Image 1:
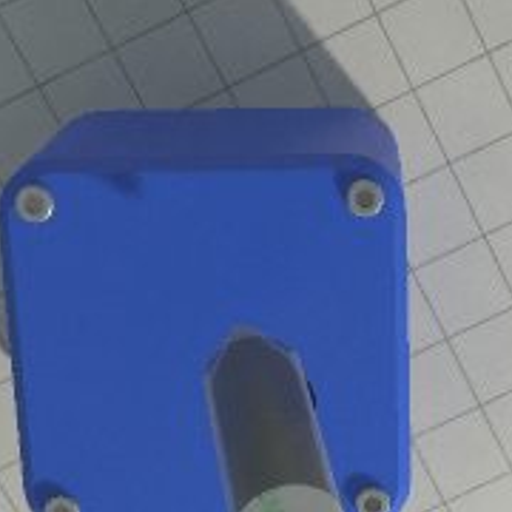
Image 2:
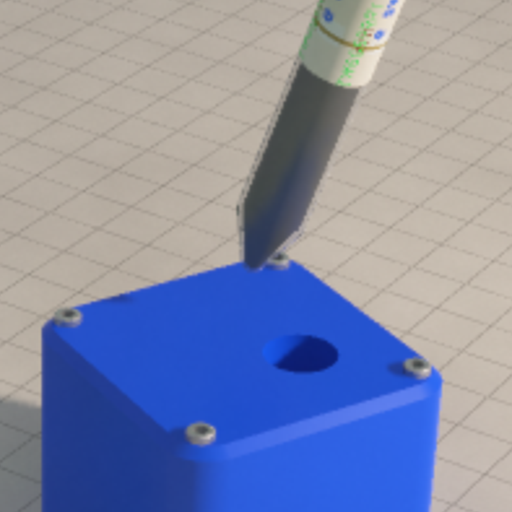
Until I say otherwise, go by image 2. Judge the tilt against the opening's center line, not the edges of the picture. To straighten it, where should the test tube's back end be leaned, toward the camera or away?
It should be leaned away from the camera.
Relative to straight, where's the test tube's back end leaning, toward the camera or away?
It's leaning toward the camera.
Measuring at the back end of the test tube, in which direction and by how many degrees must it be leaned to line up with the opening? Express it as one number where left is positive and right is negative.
+17°
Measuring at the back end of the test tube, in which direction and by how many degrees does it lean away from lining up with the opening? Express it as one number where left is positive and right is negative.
-17°
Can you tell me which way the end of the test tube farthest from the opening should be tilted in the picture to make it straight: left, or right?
Left
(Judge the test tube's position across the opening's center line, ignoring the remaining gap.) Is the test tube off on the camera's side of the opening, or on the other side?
the other side
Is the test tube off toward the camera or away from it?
away
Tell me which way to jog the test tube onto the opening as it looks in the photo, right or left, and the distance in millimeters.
Right, 9 millimeters
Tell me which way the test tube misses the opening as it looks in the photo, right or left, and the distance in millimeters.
Left, 9 millimeters
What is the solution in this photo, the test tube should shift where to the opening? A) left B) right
B
